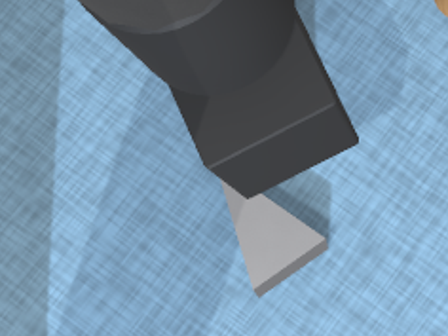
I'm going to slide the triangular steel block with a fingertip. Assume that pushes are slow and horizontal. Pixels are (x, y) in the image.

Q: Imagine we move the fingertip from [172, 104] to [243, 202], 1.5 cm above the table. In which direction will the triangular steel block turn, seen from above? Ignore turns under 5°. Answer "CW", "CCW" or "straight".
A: straight
